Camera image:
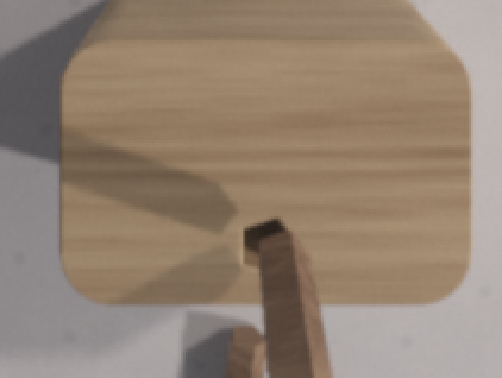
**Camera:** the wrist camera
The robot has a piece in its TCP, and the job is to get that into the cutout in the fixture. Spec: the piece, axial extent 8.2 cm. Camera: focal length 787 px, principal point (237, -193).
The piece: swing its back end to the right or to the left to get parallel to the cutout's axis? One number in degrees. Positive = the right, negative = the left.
-1

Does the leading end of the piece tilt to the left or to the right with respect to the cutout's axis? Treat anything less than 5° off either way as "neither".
neither

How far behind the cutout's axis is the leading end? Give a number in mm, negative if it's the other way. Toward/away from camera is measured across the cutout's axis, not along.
-3.0

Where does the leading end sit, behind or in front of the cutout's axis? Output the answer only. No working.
In front

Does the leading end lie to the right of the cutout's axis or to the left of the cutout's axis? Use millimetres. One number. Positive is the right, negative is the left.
3.0

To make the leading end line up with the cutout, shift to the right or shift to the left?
Left

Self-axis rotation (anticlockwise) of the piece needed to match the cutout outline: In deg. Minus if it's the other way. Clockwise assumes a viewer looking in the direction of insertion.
0

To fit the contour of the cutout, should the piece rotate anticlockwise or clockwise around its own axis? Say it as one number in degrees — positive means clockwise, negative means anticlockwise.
0

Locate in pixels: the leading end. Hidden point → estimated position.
(282, 255)

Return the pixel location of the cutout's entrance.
(267, 247)

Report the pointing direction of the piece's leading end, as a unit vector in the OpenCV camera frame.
[-0.02, 0.00, 1.00]

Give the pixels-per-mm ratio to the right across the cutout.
4.6

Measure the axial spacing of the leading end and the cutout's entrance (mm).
8.6 mm

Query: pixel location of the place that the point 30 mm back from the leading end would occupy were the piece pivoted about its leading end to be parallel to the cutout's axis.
(292, 356)

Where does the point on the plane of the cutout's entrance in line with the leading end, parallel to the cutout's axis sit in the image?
(280, 232)

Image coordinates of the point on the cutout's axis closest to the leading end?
(268, 271)
